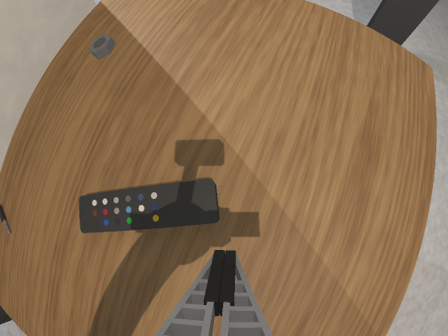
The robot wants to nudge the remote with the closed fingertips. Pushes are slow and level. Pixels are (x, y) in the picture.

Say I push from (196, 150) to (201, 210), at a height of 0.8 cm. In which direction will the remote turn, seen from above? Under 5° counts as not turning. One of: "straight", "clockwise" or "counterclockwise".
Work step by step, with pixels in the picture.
In the picture, it goes mostly down.
The center of mass is at (141, 209).
The push's line passes right of the center of mass.
Pushing down, right of the center of mass, turns it clockwise.
Answer: clockwise
